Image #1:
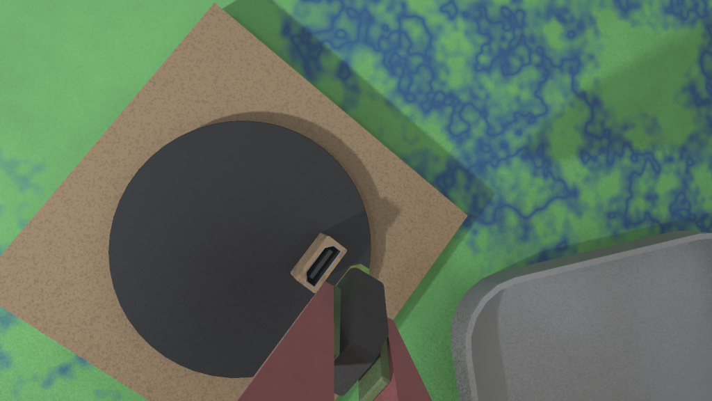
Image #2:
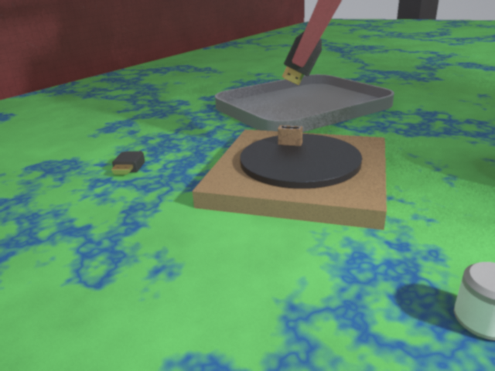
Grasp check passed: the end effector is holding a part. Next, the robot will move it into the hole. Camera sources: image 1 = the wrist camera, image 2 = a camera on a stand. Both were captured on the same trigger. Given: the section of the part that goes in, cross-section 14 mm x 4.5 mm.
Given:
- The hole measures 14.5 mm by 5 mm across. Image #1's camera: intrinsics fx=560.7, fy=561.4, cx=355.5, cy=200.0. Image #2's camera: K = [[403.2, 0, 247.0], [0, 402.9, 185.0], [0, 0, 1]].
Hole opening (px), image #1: (321, 264)
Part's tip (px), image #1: (347, 282)
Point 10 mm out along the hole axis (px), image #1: (327, 268)
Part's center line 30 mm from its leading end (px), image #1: (346, 356)
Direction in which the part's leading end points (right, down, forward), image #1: [-0.01, -0.41, 0.91]
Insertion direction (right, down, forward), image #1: [-0.25, -0.03, 0.97]
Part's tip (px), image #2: (290, 80)
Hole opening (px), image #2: (290, 127)
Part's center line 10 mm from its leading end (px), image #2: (296, 68)
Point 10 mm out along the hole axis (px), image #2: (290, 115)
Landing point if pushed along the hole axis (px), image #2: (290, 127)
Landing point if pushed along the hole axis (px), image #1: (321, 264)
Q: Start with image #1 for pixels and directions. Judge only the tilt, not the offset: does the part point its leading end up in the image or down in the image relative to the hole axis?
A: Up
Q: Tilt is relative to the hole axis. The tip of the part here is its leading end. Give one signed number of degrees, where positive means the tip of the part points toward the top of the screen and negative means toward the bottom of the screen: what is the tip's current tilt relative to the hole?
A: 23
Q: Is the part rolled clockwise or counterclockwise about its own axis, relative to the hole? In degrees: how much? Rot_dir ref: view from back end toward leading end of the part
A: Counterclockwise, 7°
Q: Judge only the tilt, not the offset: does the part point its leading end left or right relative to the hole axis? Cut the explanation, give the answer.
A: Right
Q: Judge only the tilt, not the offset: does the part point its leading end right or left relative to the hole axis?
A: Right
